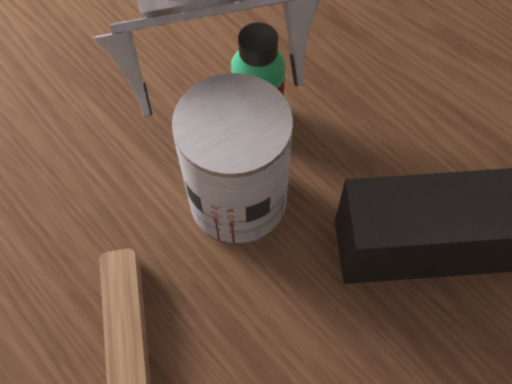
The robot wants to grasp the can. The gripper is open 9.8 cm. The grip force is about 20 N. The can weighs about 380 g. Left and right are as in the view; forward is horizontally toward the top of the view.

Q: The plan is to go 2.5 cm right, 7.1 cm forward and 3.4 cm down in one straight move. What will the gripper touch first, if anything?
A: Nothing
